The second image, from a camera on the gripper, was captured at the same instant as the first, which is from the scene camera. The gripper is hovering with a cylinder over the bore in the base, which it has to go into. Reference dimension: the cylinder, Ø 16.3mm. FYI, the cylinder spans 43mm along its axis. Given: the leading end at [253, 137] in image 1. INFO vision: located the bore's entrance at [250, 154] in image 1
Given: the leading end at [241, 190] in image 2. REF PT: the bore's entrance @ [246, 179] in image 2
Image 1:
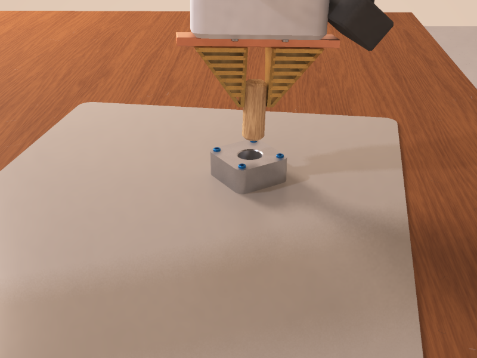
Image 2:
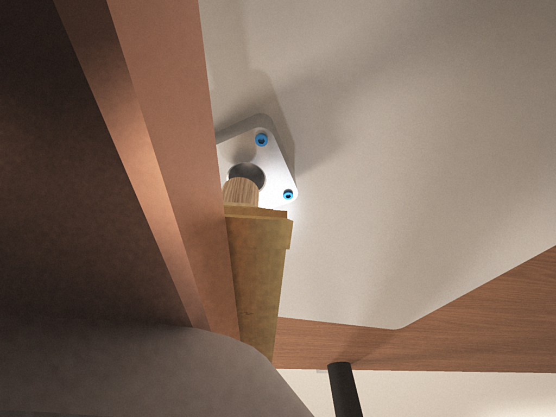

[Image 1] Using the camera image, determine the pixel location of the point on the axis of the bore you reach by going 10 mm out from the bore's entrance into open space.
[250, 141]

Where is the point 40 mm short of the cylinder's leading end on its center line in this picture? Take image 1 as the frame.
[255, 85]

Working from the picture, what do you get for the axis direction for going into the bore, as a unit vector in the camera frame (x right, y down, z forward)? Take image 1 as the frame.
[0.01, 0.90, 0.44]

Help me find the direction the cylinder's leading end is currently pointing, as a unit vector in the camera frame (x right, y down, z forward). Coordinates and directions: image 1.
[-0.03, 0.90, 0.43]

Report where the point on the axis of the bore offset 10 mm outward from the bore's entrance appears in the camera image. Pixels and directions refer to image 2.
[245, 191]

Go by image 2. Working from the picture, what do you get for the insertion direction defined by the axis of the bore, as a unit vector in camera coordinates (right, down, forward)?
[-0.04, -0.66, 0.75]

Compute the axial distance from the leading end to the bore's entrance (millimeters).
12.5 mm

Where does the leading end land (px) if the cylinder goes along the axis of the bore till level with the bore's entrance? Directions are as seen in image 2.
[243, 175]

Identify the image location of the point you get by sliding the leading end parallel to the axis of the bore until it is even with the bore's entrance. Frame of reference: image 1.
[253, 153]

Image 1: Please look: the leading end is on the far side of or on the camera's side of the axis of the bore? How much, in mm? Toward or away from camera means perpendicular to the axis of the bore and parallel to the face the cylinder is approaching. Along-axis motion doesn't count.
Far side, 1.7 mm

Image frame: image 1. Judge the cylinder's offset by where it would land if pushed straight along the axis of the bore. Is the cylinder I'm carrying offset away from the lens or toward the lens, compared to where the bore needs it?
It's offset away from the lens.

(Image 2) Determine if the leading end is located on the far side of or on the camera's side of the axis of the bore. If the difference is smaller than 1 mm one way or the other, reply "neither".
Camera's side

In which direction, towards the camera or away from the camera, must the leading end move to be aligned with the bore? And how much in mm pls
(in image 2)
Away, 2.2 mm
